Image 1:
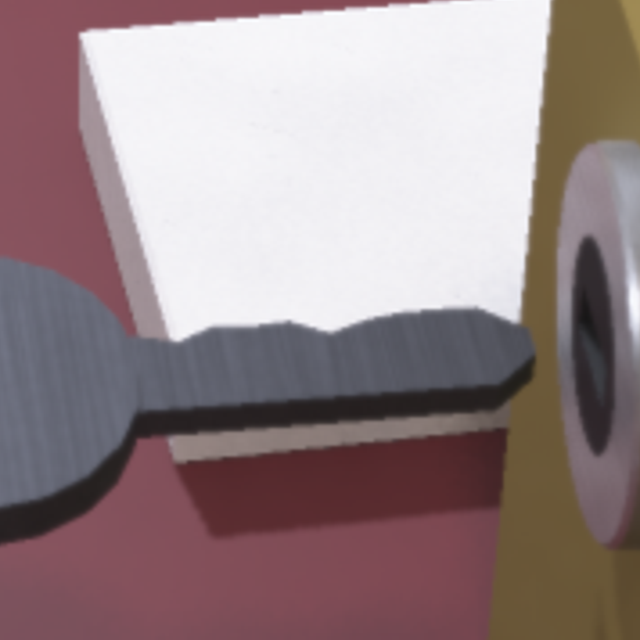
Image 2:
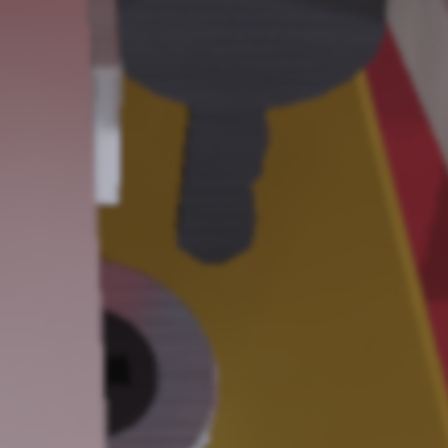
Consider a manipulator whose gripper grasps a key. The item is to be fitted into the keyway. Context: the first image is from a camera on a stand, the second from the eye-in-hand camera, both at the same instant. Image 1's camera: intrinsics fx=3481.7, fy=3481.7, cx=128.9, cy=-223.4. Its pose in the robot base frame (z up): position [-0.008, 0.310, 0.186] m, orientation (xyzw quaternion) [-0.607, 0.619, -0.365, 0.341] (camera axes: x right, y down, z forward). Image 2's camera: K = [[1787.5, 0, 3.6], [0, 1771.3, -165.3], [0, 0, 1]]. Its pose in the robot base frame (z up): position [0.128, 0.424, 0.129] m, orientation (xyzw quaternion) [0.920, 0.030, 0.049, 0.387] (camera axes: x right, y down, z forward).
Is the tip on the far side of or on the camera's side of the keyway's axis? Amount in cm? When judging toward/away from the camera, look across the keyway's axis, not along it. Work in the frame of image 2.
far side, 1.53 cm
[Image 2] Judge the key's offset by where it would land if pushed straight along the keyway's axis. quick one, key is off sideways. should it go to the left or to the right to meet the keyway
to the left
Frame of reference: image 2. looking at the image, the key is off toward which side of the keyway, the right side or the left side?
the right side
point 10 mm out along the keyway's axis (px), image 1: [428, 348]
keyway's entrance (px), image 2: [87, 370]
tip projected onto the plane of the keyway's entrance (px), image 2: [210, 256]
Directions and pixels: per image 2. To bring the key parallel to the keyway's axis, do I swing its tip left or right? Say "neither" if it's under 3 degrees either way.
left
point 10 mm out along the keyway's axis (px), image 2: [98, 316]
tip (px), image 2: [212, 252]
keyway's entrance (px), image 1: [593, 345]
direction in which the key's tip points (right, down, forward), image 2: [0.01, 0.70, 0.72]
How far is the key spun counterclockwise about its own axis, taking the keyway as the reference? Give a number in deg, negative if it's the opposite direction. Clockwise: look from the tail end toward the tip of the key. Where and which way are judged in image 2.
-5.5
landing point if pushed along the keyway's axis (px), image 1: [541, 353]
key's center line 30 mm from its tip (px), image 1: [74, 388]
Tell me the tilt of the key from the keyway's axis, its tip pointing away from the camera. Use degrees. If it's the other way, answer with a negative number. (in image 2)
1.4
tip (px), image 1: [530, 353]
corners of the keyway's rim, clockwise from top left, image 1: [583, 284], [607, 367], [602, 406], [579, 323]
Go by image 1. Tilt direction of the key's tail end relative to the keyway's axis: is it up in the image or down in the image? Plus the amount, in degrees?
down, 2.8 degrees
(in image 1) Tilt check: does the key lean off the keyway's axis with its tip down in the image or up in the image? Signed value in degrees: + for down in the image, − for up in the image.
-2.8
